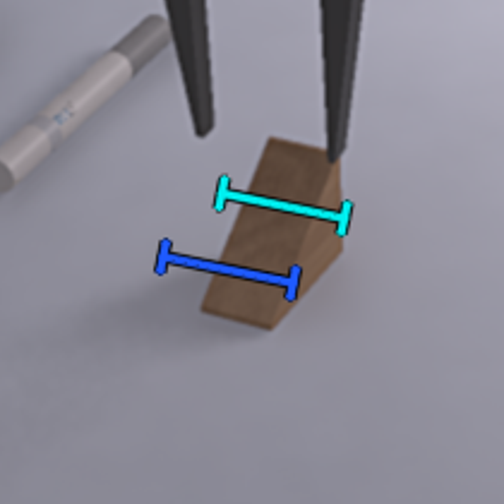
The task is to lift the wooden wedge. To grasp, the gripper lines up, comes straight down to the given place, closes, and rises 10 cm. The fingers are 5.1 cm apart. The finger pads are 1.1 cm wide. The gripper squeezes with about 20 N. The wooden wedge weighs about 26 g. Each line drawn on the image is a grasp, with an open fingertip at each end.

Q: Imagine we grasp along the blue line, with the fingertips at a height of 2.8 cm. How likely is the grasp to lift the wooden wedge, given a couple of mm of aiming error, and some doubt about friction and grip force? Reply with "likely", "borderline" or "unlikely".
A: unlikely
